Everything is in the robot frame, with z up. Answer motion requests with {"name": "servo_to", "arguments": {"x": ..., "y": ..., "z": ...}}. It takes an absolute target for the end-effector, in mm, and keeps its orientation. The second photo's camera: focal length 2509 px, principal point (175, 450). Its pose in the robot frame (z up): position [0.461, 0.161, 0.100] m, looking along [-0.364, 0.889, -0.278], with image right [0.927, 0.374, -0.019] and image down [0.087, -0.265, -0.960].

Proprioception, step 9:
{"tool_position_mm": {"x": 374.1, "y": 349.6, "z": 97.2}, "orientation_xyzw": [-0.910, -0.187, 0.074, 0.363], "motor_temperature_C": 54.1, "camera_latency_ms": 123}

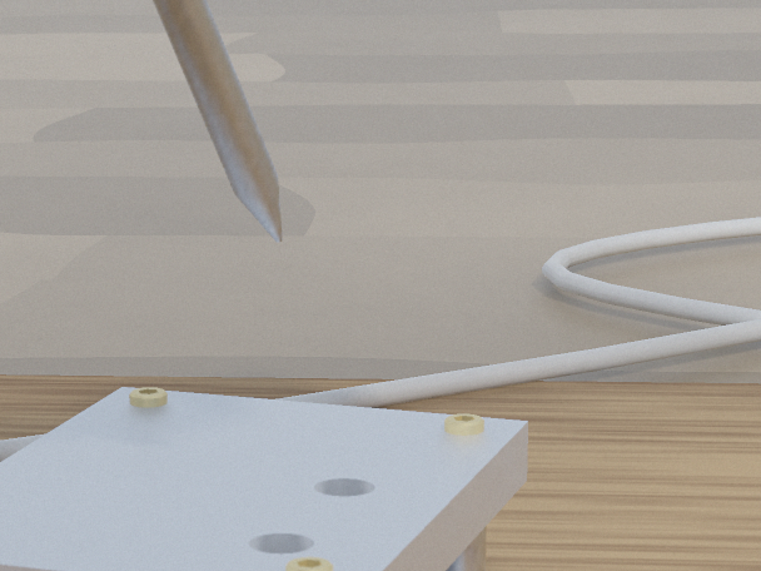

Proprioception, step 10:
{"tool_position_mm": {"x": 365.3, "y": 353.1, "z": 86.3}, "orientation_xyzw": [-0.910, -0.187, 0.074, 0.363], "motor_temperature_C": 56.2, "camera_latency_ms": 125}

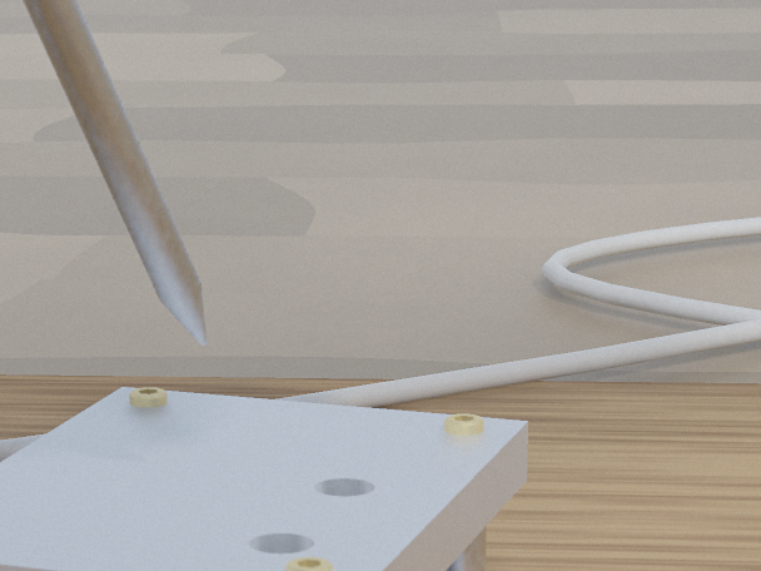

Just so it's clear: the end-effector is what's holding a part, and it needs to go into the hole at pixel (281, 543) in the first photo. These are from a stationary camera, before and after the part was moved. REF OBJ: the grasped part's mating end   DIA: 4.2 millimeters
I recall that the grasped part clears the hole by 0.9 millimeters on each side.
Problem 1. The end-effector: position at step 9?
{"x": 374.1, "y": 349.6, "z": 97.2}

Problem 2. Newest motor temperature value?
56.2 C

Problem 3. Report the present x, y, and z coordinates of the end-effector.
{"x": 365.3, "y": 353.1, "z": 86.3}

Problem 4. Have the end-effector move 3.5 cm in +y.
{"name": "servo_to", "arguments": {"x": 365.3, "y": 388.1, "z": 86.3}}
